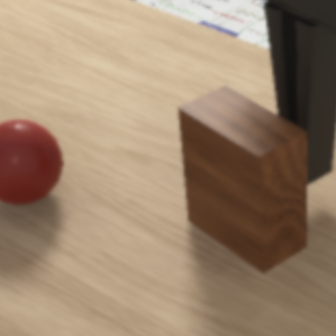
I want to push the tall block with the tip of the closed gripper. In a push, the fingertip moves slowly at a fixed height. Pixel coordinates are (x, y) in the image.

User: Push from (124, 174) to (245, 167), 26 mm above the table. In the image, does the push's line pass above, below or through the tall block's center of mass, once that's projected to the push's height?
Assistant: Above it

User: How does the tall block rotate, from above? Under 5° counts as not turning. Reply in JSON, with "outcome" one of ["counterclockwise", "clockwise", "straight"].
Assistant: {"outcome": "clockwise"}
